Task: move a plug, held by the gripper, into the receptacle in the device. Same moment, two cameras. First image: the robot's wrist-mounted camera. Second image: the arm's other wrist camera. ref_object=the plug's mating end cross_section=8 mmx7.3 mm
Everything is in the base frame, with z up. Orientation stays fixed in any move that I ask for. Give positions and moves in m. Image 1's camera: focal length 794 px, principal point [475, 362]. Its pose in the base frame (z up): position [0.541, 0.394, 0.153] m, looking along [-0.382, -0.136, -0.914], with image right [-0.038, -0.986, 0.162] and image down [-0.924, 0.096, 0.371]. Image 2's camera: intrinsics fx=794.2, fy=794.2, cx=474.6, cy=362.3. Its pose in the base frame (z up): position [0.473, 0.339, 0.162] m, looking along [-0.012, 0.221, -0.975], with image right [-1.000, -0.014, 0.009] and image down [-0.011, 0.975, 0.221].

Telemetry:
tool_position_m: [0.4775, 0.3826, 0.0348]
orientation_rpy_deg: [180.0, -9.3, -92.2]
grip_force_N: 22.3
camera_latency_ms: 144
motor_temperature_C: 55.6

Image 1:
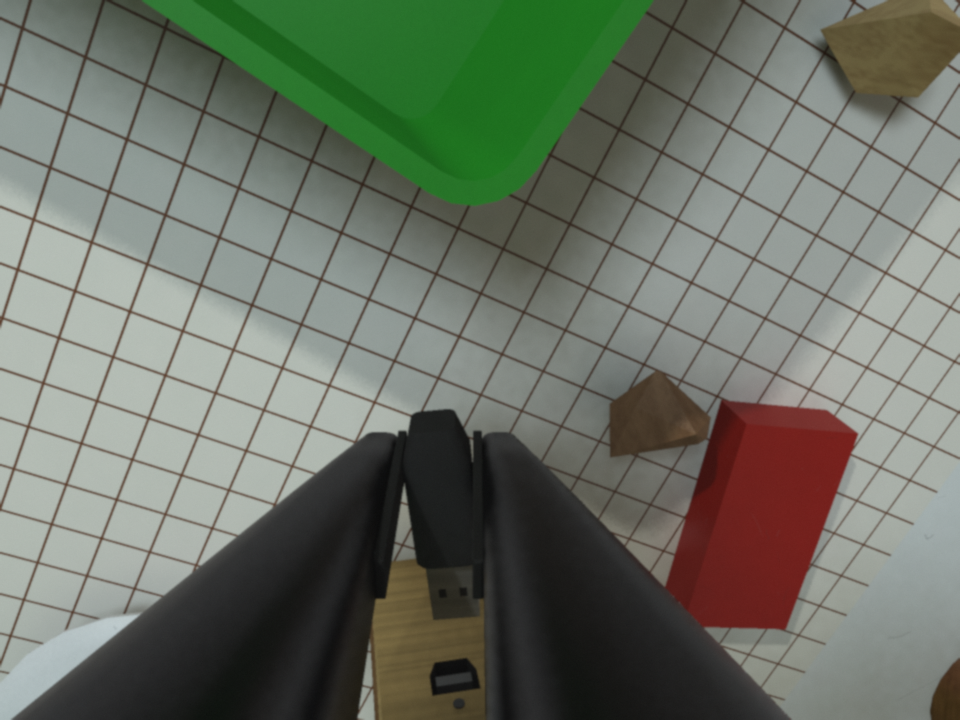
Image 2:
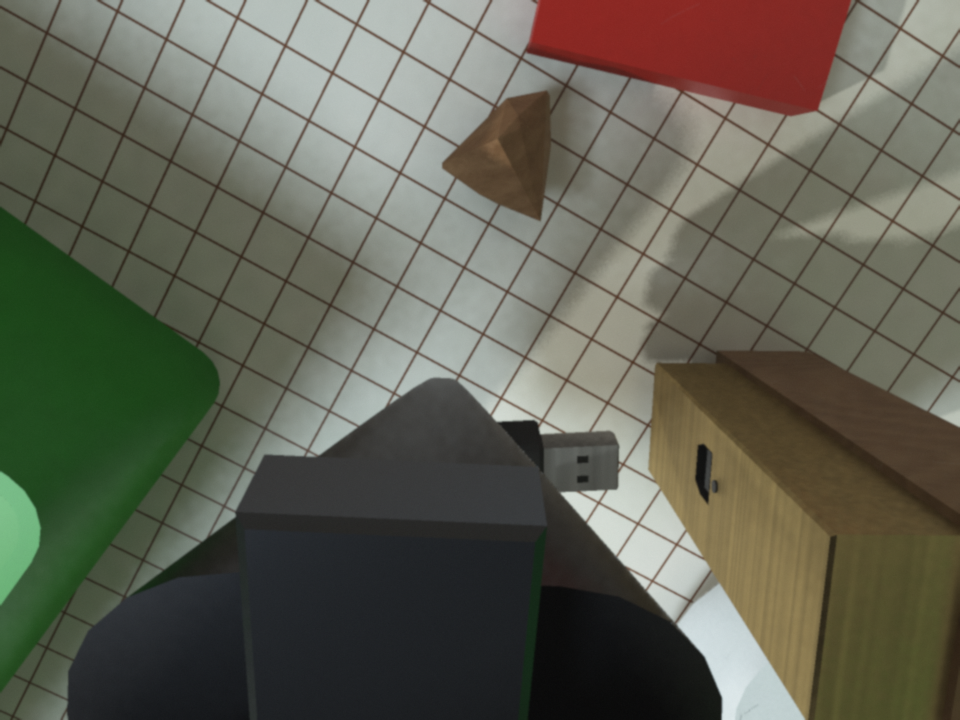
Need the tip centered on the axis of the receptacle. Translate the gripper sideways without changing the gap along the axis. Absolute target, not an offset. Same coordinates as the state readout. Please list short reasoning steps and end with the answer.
Now at [0.4775, 0.3826, 0.0348]
Move by [0.0000, 0.0016, 0.0020]
x: 0.4775 + 0.0000 = 0.4775
y: 0.3826 + 0.0016 = 0.3842
z: 0.0348 + 0.0020 = 0.0368
Answer: [0.4775, 0.3842, 0.0368]
